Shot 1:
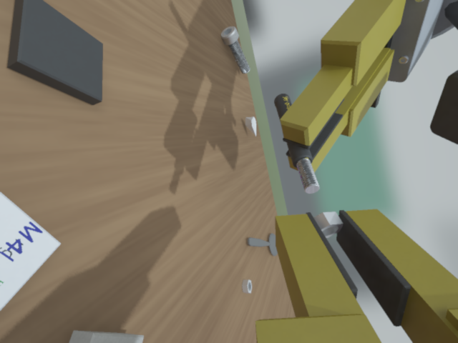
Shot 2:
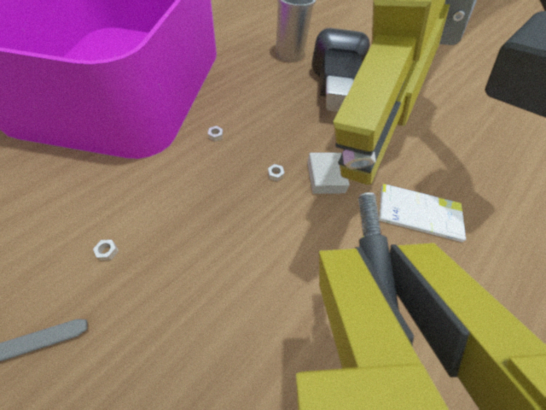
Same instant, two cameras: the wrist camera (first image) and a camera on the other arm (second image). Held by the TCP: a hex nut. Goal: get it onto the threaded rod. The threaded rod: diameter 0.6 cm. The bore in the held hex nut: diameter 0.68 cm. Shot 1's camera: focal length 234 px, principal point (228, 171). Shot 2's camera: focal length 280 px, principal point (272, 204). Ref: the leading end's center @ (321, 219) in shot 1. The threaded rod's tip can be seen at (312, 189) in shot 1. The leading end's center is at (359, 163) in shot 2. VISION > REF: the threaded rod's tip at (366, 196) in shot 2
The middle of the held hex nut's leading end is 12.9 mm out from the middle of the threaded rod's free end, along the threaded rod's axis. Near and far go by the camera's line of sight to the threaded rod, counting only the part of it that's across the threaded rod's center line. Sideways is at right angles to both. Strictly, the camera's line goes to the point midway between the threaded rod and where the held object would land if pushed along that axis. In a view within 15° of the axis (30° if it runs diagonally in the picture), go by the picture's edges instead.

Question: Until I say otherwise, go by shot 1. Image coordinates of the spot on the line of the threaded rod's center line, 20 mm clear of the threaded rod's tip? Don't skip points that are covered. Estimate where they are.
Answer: (328, 236)

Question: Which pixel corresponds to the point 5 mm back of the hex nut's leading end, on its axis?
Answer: (328, 231)

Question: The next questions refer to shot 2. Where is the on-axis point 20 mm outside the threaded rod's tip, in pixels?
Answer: (359, 147)

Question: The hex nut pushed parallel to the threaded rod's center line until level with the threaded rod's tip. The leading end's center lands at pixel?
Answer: (364, 196)

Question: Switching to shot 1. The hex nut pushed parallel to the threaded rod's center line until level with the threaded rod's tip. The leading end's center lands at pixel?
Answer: (312, 190)

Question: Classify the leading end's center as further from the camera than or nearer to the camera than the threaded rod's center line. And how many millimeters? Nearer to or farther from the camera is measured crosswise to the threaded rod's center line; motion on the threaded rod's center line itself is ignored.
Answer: 0.7 mm further

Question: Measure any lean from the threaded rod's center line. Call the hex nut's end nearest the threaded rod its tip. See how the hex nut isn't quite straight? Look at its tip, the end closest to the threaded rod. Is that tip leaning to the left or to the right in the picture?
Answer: Left

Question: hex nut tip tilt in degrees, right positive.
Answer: -10.0

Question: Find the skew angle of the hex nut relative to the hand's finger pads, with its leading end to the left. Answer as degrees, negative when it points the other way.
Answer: 10.7

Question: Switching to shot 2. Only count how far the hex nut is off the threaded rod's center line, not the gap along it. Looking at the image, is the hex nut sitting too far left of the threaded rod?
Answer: Yes

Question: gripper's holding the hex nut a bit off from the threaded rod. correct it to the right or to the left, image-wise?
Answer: to the right
